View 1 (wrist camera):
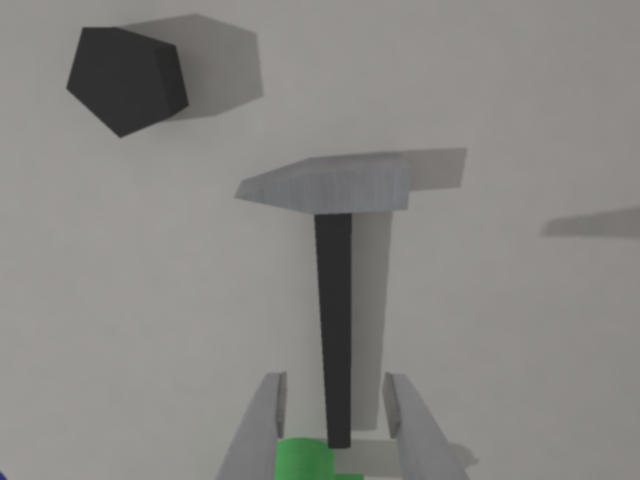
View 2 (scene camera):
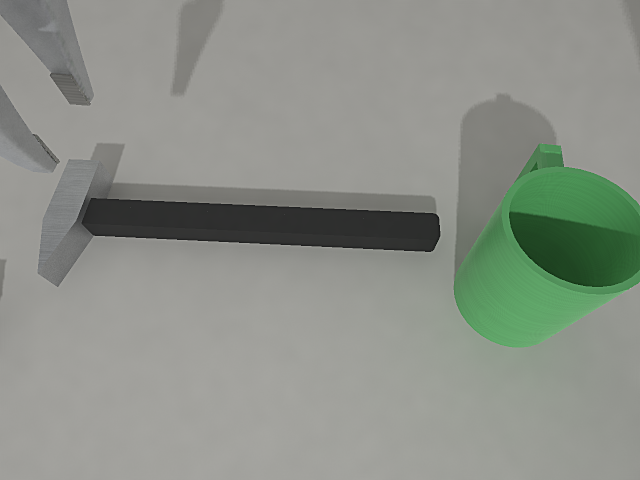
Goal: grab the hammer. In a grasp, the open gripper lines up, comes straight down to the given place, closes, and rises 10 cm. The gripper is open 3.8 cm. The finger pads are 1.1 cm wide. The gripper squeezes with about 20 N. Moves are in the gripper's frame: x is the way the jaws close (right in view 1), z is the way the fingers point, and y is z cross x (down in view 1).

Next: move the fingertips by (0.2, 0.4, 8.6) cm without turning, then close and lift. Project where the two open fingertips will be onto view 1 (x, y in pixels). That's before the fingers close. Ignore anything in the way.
(300, 262) and (362, 263)

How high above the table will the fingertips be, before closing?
1.6 cm

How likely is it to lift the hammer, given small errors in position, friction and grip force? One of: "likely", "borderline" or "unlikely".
borderline
